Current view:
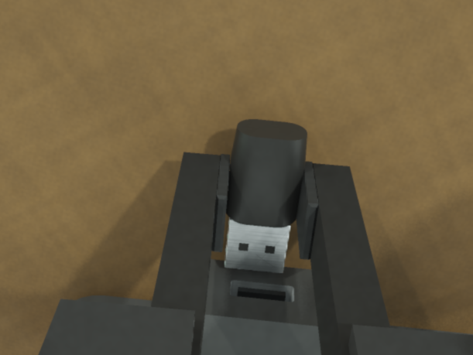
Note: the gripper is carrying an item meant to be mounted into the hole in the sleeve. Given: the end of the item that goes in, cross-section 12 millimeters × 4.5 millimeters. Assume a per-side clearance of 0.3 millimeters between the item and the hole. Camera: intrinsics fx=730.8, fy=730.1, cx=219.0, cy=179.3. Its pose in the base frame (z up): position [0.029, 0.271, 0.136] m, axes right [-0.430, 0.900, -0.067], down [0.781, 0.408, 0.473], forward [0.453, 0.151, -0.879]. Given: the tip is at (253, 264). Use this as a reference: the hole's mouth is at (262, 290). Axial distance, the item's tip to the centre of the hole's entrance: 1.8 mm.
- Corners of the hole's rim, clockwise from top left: (231, 279), (293, 286), (294, 302), (229, 295)
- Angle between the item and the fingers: 87°
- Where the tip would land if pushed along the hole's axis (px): (252, 271)
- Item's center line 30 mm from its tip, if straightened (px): (269, 132)
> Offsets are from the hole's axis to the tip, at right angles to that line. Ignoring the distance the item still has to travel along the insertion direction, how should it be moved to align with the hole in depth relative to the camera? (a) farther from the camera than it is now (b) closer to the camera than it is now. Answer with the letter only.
b
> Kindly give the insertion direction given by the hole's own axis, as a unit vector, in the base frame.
[0.93, 0.36, 0.00]
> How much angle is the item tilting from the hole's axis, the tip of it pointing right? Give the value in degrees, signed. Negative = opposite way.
-1
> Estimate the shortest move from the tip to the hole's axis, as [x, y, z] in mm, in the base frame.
[-0.7, 1.9, 6.2]
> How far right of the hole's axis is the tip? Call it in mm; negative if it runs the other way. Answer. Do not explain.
-2.4
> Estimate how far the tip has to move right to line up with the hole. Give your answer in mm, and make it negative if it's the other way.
2.4
